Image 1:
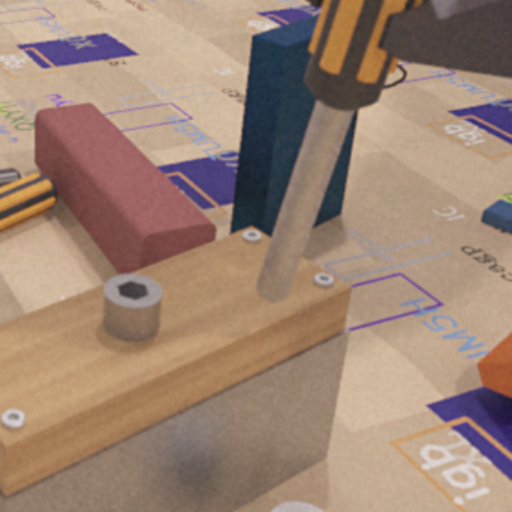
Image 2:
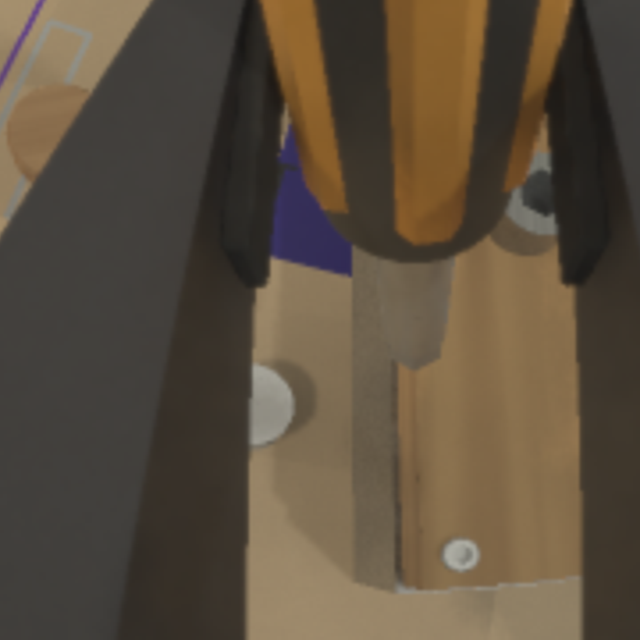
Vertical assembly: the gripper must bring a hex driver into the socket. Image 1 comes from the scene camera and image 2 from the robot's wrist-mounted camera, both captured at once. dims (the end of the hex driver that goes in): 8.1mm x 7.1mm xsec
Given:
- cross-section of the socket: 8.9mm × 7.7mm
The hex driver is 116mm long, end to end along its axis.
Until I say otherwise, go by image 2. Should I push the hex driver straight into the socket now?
Not yet. Tilt the hex driver's upper end 11° right, pivoting on its tip. Shift the hex driver 2.19 cm right and 2.69 cm up in the image. Then slide it straight in.
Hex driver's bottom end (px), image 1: (270, 293)
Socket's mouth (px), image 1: (133, 290)
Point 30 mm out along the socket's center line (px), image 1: (139, 188)
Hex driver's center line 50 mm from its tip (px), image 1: (325, 133)
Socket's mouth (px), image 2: (543, 192)
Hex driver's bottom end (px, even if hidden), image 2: (414, 345)
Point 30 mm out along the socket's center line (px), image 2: (611, 106)
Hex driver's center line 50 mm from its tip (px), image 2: (414, 225)
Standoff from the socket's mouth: 0.24 cm
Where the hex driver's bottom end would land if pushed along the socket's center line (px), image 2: (411, 349)
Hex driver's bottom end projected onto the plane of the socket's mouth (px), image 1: (269, 301)
